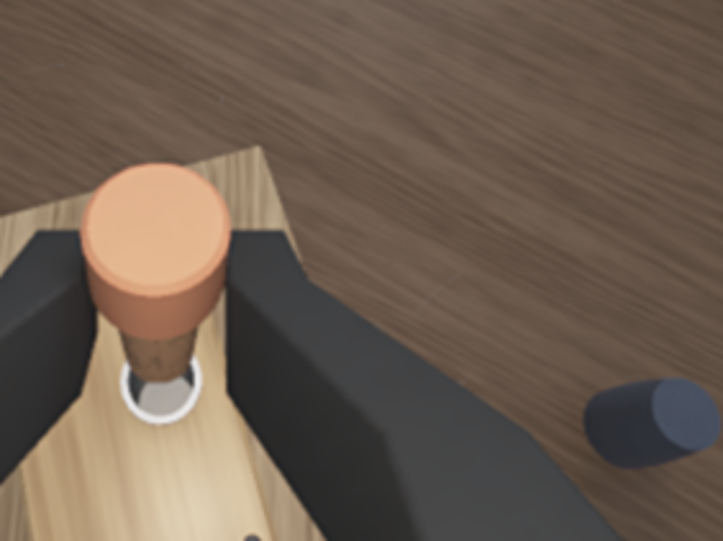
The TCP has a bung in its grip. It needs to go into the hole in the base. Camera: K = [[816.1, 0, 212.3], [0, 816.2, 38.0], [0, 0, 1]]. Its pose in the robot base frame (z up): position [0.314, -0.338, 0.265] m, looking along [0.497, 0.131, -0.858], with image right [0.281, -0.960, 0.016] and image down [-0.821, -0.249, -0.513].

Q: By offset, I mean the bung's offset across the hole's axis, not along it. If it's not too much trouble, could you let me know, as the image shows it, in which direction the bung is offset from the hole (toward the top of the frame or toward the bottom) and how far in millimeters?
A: Toward the bottom of the frame, 1 mm
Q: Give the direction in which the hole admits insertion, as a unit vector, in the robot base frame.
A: [0.00, 0.00, -1.00]
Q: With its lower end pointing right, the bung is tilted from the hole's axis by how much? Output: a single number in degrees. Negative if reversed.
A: -1
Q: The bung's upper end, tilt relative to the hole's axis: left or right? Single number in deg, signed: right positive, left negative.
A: 1
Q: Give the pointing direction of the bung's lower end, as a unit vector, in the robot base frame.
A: [-0.21, -0.04, -0.98]
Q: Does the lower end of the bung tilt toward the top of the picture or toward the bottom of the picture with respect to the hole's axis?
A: Down
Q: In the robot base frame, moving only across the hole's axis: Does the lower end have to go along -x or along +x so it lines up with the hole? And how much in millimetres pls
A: 1 mm +x
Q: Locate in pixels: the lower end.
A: [159, 348]
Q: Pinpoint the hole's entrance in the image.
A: [161, 379]
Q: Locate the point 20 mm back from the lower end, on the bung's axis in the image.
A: [158, 298]
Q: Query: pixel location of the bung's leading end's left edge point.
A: [125, 348]
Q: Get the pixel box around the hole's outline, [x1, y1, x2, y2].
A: [127, 344, 194, 416]
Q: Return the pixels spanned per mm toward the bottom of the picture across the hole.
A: 4.8
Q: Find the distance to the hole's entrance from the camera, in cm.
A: 20.0 cm
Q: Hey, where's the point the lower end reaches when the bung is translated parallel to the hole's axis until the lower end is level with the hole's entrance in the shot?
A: [167, 386]
